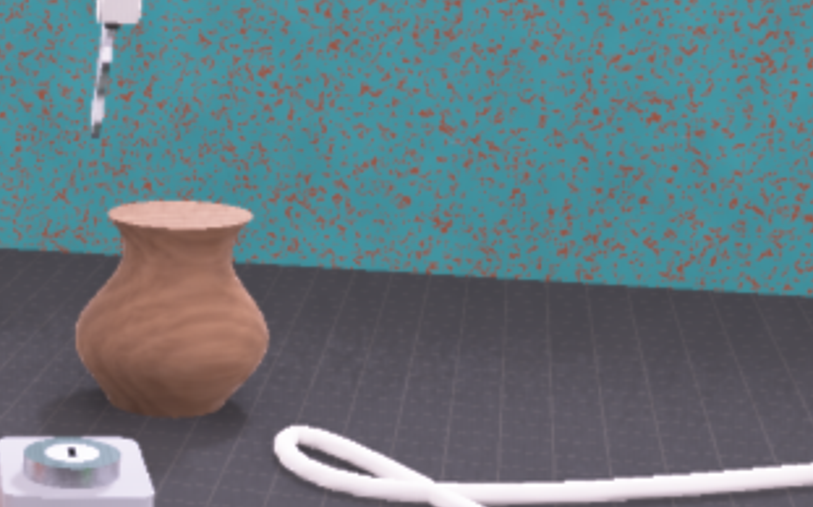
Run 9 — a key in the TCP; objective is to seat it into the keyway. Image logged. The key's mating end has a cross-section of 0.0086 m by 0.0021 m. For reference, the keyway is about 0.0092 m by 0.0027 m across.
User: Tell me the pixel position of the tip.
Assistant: (94, 136)
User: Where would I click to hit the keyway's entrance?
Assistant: (72, 452)
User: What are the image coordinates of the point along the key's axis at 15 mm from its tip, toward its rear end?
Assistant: (102, 79)
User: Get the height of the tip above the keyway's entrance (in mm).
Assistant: 88.1
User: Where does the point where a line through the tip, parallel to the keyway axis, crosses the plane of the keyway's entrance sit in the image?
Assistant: (77, 460)
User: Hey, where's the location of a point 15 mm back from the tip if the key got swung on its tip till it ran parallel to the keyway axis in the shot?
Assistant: (98, 76)
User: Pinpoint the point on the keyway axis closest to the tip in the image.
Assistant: (89, 132)
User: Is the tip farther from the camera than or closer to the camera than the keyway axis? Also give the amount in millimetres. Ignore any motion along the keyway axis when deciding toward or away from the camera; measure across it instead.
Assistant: Unclear from this view: probably between 14.0 mm closer and 4.0 mm closer. I'd look again from closer, or from another side.
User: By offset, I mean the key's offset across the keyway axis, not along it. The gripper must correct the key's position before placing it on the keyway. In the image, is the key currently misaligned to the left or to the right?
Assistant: To the right
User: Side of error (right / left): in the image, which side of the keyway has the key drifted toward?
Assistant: Right
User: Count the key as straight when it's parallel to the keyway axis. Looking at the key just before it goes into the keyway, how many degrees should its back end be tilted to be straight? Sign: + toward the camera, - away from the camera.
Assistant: -13°
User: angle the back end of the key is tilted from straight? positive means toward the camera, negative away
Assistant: +13°
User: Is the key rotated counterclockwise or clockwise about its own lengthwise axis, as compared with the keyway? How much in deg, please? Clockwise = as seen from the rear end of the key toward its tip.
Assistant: Unclear from this view: probably between 31° clockwise and 5° counterclockwise. A closer look or another angle would help.
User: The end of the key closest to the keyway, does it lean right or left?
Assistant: It leans left.
